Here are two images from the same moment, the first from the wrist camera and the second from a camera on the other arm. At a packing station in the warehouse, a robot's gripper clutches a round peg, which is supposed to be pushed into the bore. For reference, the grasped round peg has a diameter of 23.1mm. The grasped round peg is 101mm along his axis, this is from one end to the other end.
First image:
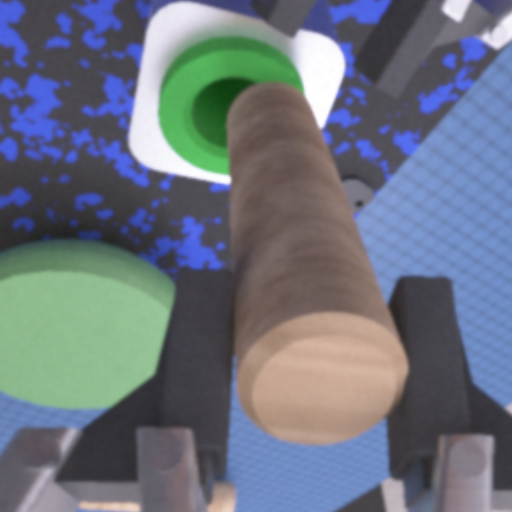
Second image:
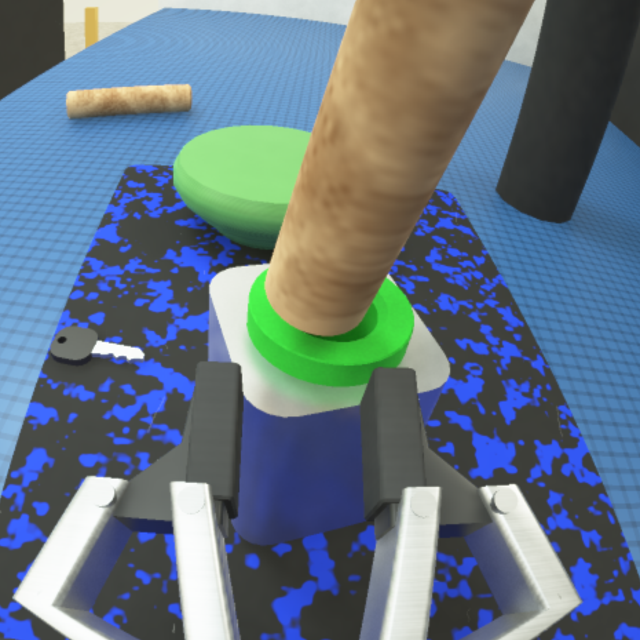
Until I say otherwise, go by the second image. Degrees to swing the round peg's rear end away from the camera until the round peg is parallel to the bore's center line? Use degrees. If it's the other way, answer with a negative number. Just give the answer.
11

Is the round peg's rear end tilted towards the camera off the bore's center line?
Yes

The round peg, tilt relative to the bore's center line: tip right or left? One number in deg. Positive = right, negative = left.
-9

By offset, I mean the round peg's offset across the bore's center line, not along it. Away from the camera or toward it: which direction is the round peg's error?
Toward the camera.

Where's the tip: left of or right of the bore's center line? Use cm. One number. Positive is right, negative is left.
-0.4

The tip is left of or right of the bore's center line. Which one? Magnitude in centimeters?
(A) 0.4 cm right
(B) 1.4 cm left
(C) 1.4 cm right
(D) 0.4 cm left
D
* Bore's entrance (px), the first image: (234, 118)
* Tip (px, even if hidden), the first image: (271, 122)
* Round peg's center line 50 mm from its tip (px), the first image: (289, 211)
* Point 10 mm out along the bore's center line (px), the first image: (234, 140)
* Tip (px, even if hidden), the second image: (314, 297)
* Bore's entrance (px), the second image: (333, 303)
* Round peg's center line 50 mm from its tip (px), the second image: (397, 104)
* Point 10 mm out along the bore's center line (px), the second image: (340, 269)
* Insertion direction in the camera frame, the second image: [-0.12, 0.74, 0.67]
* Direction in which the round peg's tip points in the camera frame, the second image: [-0.24, 0.57, 0.79]
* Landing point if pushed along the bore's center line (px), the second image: (309, 324)
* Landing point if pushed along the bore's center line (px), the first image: (269, 106)
